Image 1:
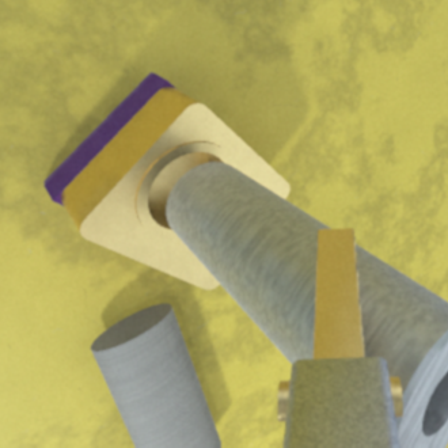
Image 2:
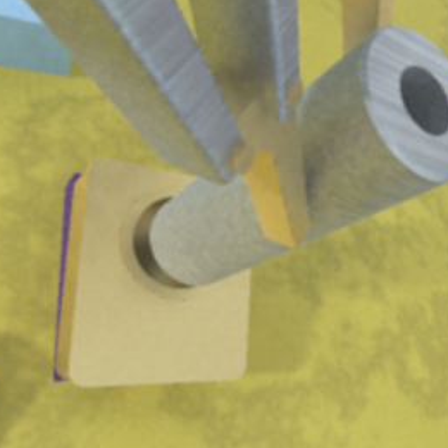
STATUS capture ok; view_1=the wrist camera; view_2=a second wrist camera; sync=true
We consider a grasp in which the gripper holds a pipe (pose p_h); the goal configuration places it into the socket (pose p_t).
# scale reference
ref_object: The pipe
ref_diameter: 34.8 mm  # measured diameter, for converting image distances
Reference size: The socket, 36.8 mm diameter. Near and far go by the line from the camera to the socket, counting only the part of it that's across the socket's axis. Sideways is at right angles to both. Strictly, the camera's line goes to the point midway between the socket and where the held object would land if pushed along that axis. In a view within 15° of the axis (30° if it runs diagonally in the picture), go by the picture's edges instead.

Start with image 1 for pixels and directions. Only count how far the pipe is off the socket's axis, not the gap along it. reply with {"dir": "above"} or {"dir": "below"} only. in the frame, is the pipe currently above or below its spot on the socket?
{"dir": "above"}
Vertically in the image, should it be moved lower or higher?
Lower
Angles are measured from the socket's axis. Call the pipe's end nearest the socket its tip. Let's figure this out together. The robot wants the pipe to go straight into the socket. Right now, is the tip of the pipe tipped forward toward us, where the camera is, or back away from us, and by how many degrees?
Back away from us, 7.3 degrees.
